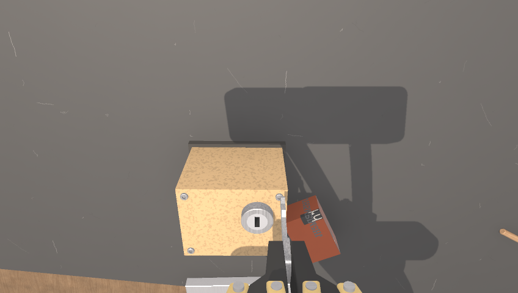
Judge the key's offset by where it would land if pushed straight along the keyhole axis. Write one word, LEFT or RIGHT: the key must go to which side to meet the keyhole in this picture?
LEFT
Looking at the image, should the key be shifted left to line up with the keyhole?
Yes
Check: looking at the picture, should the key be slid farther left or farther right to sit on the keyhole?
Farther left
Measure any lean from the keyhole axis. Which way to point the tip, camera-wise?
Away from the camera.
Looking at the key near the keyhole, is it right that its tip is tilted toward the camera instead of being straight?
Yes
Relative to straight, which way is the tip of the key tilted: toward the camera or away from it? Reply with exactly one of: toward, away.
toward
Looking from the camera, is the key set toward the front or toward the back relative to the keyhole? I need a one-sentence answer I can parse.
It is set toward the front.
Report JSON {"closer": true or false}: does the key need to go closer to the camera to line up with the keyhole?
{"closer": false}
